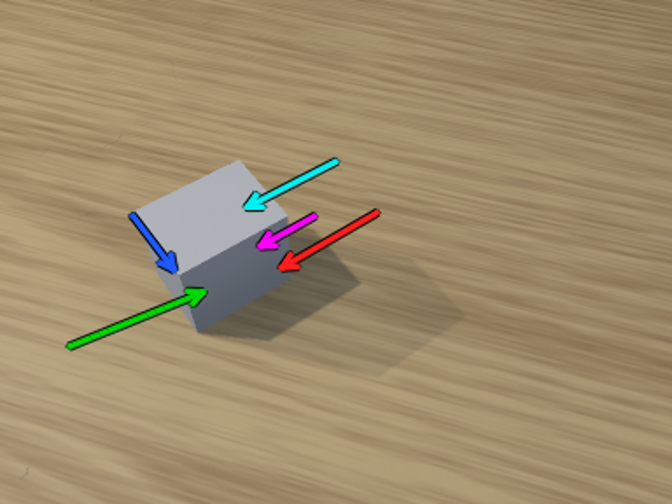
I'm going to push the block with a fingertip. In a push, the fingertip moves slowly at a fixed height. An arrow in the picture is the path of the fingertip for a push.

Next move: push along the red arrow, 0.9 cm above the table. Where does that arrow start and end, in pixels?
From (377, 212) to (282, 267)

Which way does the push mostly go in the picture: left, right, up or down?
left

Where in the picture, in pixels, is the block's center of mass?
(218, 247)

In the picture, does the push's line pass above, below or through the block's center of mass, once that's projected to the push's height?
Below it

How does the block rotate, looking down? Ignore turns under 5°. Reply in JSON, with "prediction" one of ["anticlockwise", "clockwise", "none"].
{"prediction": "clockwise"}
